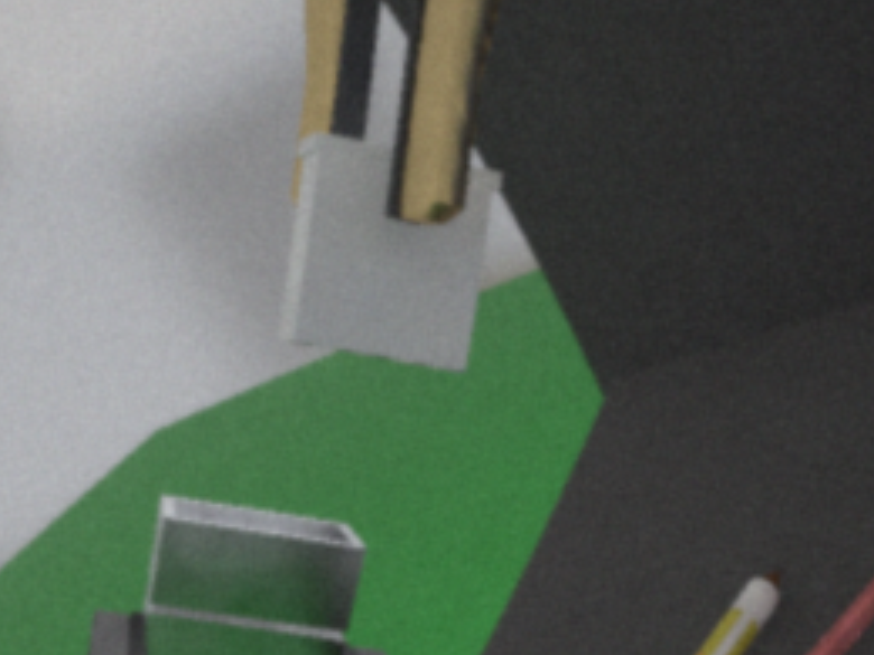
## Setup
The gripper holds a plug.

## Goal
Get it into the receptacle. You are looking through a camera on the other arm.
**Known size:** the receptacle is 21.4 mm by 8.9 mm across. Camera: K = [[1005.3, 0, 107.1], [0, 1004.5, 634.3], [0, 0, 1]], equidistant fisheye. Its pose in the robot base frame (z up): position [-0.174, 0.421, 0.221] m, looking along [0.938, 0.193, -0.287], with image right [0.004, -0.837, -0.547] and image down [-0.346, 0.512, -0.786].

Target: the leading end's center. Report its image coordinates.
[370, 354]
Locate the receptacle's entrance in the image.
[260, 520]
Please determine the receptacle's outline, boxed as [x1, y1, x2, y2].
[172, 499, 352, 543]
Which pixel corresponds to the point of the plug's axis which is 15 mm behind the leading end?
[389, 231]
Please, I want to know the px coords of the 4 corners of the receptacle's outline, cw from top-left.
[172, 499], [338, 525], [352, 543], [175, 516]
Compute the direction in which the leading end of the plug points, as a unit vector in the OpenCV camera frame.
[-0.12, 0.93, 0.34]
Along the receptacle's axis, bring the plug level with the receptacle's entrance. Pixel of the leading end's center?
[336, 533]
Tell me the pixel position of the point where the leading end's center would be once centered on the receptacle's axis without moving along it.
[292, 340]
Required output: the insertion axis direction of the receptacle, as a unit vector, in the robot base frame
[0.00, 0.66, -0.75]
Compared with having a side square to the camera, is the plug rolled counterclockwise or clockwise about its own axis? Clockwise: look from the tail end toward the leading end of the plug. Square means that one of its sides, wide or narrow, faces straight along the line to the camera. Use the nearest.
counterclockwise
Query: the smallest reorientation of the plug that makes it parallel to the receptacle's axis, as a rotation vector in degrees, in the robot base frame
[1, 0, 0]
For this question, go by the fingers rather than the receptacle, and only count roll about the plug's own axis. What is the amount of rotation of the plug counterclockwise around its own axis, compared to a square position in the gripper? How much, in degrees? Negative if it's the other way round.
-23.3
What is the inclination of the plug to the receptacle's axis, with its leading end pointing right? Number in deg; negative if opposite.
+1.0
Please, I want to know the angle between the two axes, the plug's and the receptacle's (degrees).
1.0 degrees
